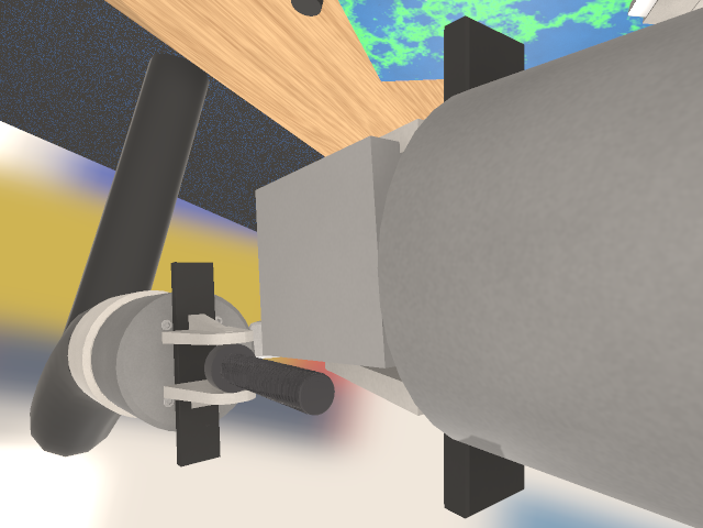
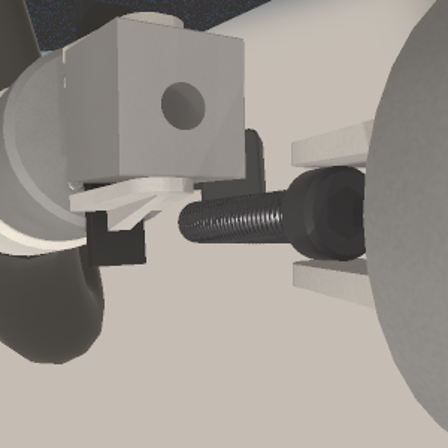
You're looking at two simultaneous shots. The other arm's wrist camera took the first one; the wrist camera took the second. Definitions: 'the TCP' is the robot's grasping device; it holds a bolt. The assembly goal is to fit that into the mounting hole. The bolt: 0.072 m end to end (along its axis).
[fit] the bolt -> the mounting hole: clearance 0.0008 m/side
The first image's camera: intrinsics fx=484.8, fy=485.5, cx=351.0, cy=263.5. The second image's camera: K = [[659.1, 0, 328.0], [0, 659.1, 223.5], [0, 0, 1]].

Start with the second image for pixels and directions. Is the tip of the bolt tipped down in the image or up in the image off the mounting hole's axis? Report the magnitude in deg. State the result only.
2 degrees down
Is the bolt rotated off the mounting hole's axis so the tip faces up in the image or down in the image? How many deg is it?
2 degrees down
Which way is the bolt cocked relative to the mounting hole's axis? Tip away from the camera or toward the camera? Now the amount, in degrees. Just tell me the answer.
3 degrees away
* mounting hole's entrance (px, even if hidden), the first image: (323, 274)
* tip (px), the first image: (317, 394)
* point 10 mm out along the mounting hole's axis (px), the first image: (304, 277)
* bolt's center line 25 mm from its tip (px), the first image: (278, 381)
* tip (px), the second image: (196, 222)
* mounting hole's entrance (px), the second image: (183, 106)
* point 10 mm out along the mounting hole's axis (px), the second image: (200, 101)
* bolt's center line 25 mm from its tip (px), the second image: (236, 219)
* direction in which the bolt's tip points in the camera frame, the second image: [-0.56, 0.02, 0.82]
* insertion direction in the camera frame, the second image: [-0.61, -0.01, 0.79]
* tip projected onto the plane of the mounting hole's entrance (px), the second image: (192, 222)
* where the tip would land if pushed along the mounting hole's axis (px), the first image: (324, 395)
